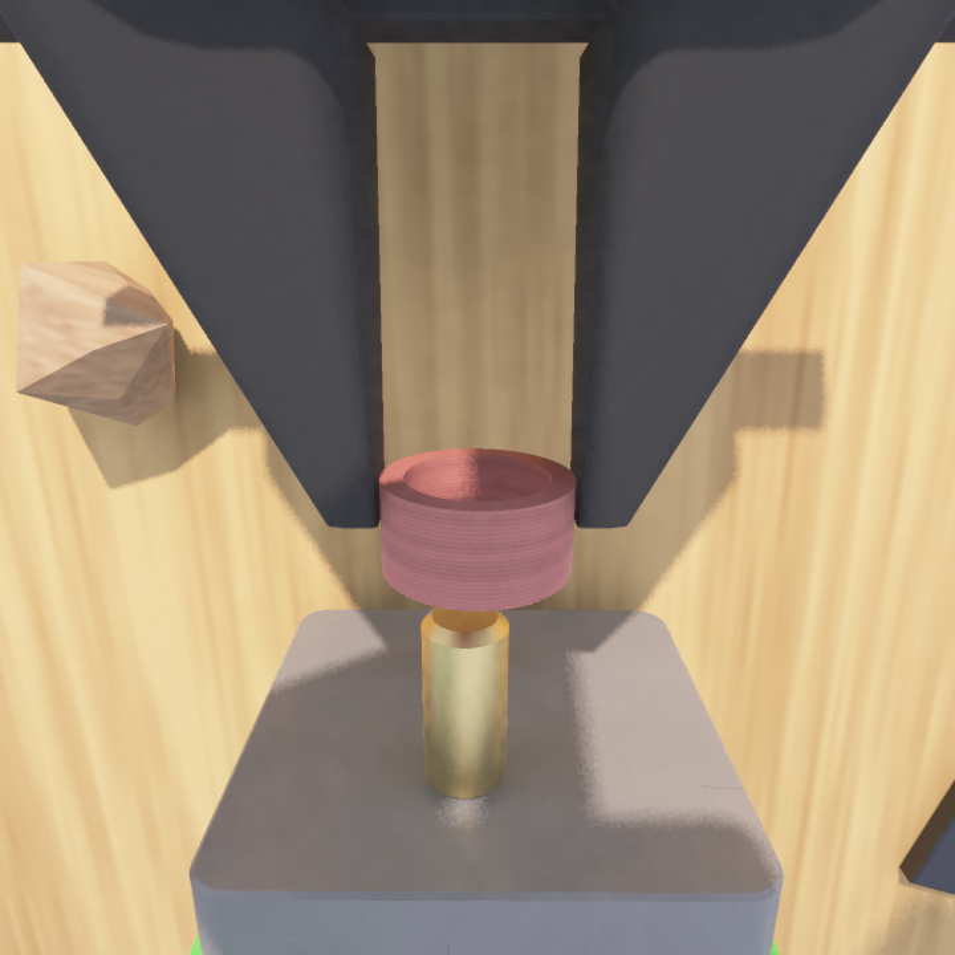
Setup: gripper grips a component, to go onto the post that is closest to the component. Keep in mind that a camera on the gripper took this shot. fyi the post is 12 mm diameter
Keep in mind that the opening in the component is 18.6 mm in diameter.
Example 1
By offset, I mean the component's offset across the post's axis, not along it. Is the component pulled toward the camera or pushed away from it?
pulled

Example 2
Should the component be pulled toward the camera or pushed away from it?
pushed

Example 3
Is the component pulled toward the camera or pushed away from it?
pulled

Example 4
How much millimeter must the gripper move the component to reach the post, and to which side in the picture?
1.5 mm to the left

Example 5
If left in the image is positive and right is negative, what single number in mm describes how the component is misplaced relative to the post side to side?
-1.5 mm

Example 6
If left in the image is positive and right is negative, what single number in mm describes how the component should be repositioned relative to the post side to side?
+1.5 mm
